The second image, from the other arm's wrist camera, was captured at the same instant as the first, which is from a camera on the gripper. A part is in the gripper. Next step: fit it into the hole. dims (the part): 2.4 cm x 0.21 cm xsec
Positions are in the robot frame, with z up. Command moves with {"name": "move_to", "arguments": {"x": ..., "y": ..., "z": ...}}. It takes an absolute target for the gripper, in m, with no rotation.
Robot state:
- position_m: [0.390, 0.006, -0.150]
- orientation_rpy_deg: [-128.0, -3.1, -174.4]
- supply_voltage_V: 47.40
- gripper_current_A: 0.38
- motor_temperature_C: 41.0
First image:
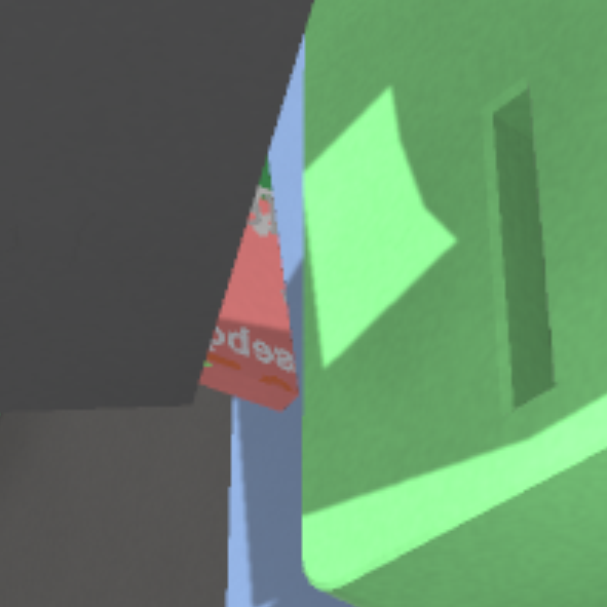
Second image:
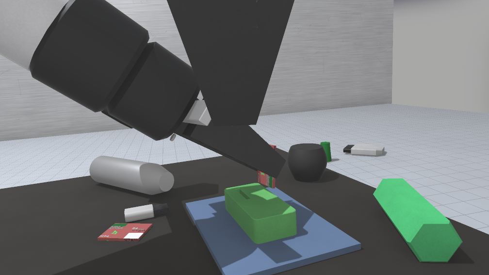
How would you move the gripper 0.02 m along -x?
{"name": "move_to", "arguments": {"x": 0.370, "y": 0.006, "z": -0.150}}
